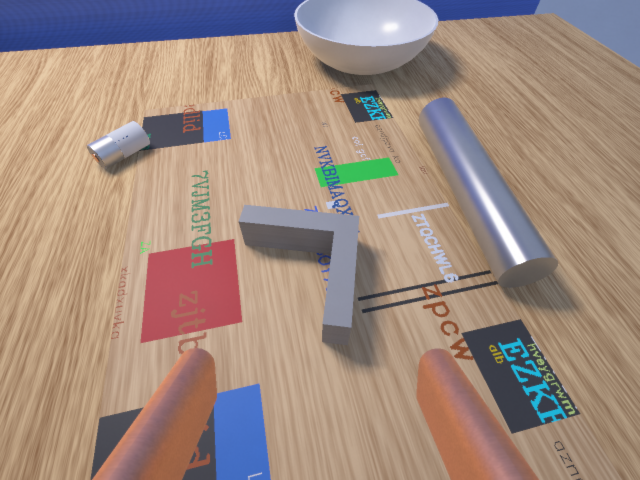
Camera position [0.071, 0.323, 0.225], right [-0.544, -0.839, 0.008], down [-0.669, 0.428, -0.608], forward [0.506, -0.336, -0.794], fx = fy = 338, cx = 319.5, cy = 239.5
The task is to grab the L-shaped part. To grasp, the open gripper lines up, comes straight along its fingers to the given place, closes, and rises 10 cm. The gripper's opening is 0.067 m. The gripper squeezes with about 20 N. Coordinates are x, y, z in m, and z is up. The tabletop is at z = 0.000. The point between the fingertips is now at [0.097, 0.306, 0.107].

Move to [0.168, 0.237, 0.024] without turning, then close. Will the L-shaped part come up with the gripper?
Yes.
